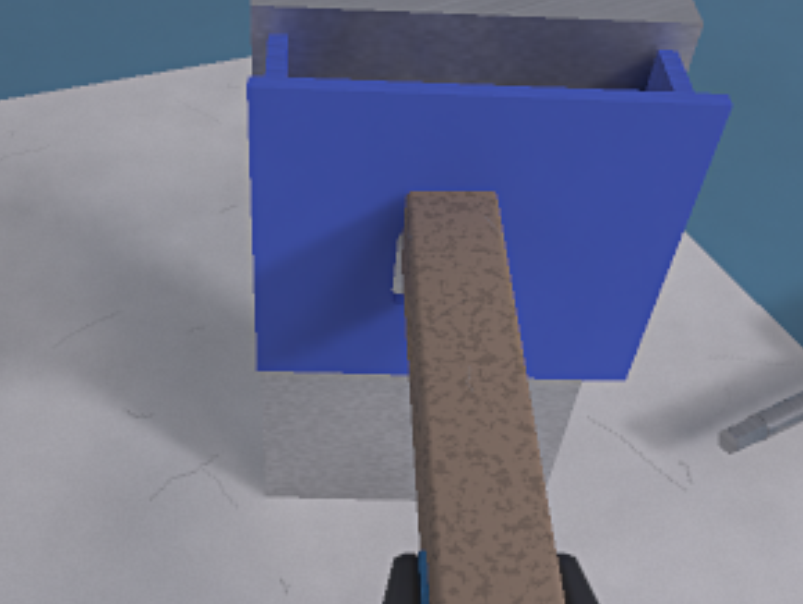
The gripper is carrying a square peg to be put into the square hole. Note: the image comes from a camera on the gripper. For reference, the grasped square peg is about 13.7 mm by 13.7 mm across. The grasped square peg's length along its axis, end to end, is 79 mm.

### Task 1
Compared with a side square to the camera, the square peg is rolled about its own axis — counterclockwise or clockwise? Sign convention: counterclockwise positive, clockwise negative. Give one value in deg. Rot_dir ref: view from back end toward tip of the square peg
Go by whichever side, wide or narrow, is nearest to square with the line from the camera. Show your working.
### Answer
Across its tip, its midline runs from (403, 230) to (492, 230)
Square to the camera, that would run from (403, 237) to (492, 223)
So it's rolled about 11° clockwise
So: -11
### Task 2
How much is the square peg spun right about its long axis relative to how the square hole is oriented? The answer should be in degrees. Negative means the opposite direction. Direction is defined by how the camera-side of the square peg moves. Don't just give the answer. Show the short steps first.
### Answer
Across its tip, its midline runs from (403, 230) to (492, 230)
Matched to the square hole, that would run from (403, 228) to (491, 231)
So it's rolled about 2° left
So: -2
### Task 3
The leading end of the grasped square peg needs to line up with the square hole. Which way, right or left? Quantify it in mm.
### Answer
left, 2.0 mm
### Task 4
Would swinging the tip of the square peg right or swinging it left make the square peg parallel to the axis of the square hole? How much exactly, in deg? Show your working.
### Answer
Tip at (447, 230)
50 mm back along its center line: (475, 479)
If it were straight, that would be at (475, 479)
The difference has a component of 0.0 px right
At about 8.16 px/mm, that's 0.0 / 8.16 = 0.0 mm
Its back end leans asin(0.0 / 50) = 0° that way
So: 0°
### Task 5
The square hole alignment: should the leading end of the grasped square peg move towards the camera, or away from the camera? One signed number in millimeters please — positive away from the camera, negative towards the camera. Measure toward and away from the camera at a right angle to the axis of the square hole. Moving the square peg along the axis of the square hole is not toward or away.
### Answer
+7.6
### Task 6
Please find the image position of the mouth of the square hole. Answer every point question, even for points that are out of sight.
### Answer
(438, 271)
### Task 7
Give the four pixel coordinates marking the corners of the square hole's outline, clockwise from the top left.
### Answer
(398, 231), (490, 235), (475, 307), (390, 304)
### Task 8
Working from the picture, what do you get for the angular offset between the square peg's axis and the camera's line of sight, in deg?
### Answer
36°
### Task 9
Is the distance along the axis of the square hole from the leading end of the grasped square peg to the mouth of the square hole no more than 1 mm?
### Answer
yes
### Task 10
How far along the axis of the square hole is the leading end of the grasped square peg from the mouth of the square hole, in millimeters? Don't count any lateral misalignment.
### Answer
0.2 mm
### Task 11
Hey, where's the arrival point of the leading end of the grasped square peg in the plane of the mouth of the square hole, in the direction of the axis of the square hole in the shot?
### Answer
(447, 229)
